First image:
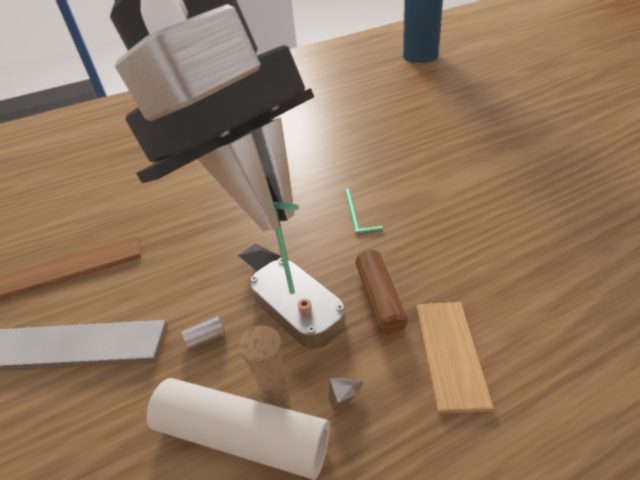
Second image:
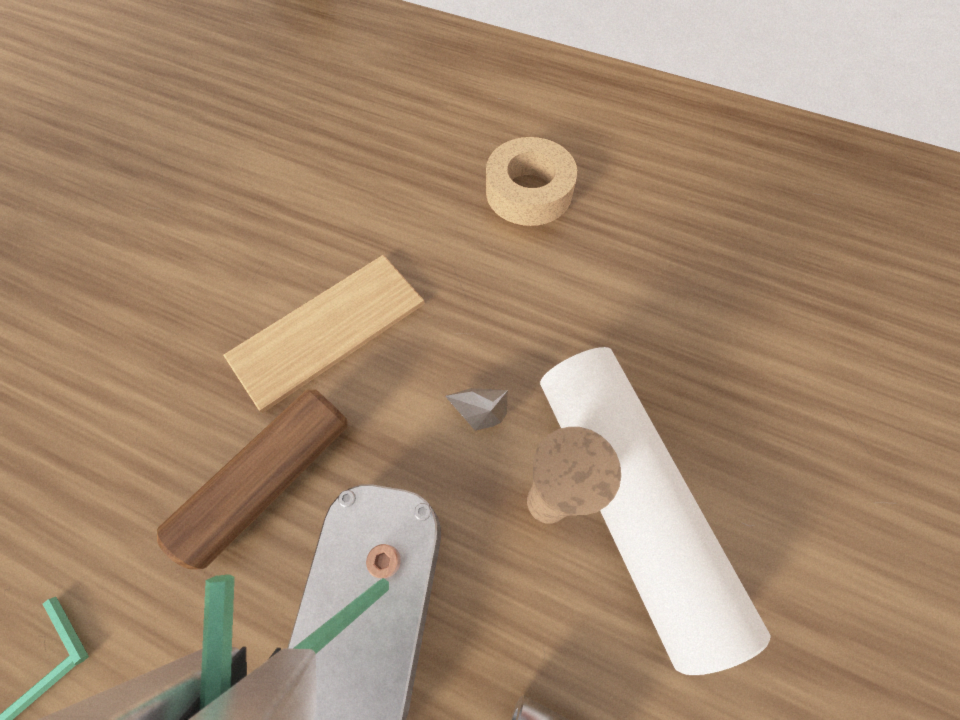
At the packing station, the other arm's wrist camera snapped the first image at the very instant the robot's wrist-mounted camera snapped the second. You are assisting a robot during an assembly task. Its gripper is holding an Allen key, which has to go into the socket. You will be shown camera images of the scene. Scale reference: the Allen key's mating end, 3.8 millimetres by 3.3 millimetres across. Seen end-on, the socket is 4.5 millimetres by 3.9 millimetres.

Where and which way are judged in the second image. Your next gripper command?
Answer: Tilt the Allen key's tail end 12 deg right and 17 deg up in the image, pivoting on its tip. Twist it 9 deg clockwise, as seen from its tail end. Shift the Allen key 3 mm left and 6 mm up in the image. Then slide it straight in.
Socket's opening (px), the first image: (304, 303)
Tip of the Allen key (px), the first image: (292, 293)
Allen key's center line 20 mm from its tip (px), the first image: (285, 263)
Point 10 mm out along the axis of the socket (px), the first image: (302, 292)
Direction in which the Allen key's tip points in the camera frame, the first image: [0.18, 0.92, 0.35]
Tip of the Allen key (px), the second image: (383, 585)
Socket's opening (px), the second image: (381, 560)
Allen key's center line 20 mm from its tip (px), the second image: (345, 617)
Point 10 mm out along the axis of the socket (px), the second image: (374, 559)
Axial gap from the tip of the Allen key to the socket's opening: 8 mm
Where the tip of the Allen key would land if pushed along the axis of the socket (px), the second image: (389, 584)
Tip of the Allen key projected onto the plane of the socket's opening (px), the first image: (294, 301)
